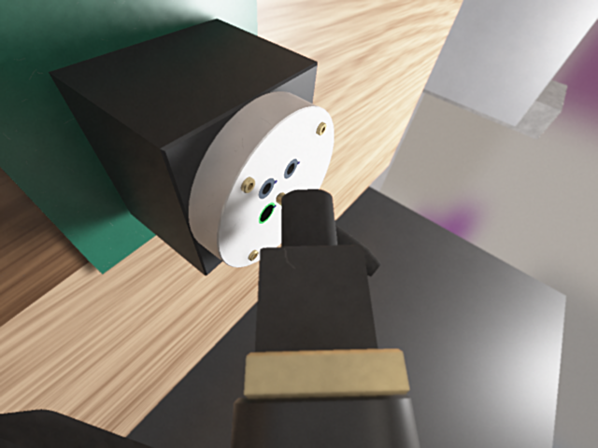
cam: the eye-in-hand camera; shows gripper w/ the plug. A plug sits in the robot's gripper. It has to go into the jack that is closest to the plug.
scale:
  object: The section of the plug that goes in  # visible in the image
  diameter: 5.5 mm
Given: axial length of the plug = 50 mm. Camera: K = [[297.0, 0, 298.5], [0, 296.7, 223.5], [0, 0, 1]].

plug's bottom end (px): (278, 196)
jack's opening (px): (266, 188)
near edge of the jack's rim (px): (264, 186)
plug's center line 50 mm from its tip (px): (375, 269)
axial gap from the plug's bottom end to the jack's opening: 6.8 mm
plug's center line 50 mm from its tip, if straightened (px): (381, 262)
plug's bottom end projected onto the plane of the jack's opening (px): (266, 188)
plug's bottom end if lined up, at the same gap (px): (278, 196)
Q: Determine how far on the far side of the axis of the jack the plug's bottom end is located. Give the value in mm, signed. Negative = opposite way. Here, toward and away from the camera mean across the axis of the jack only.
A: -0.5
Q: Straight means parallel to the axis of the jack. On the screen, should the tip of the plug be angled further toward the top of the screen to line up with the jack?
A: No
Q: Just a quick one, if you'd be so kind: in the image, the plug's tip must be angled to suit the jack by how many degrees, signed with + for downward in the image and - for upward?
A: +4°
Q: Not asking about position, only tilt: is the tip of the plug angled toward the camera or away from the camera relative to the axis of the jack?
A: toward
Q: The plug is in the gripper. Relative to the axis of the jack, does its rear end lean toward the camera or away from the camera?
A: away
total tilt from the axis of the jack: 7°
